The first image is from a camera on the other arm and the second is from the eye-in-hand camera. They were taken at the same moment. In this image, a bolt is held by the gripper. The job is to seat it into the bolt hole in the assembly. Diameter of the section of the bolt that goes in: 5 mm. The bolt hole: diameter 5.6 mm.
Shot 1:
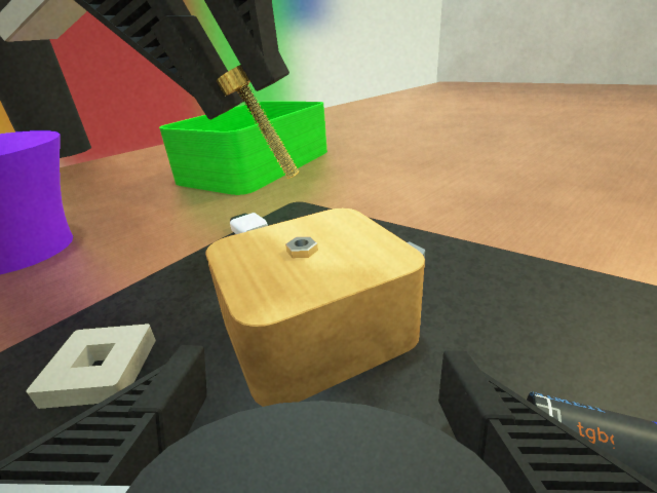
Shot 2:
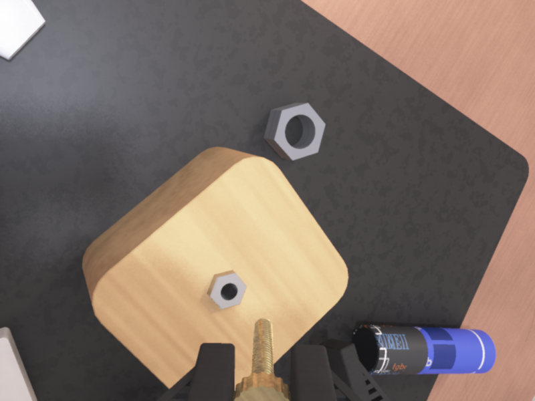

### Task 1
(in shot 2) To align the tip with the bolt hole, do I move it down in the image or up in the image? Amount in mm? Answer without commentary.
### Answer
0 mm
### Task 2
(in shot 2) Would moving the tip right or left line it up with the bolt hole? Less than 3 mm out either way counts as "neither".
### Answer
neither
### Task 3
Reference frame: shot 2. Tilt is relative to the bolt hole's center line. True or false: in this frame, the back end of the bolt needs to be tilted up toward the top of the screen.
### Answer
True
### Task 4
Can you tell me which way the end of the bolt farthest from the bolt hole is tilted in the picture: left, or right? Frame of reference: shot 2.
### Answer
Left
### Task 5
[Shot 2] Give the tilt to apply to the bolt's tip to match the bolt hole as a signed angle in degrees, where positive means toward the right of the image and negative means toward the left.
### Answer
-23.9°
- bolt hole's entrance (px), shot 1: (301, 242)
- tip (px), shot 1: (293, 174)
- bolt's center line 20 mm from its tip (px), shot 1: (262, 121)
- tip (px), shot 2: (263, 325)
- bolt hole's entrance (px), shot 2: (229, 291)
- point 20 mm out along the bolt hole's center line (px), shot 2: (253, 316)
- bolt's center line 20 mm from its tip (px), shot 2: (262, 366)
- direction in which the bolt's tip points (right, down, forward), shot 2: [0.00, -0.22, 0.97]
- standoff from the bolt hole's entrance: 27 mm
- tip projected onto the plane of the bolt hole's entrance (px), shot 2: (229, 291)
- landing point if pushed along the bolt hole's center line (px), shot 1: (301, 242)
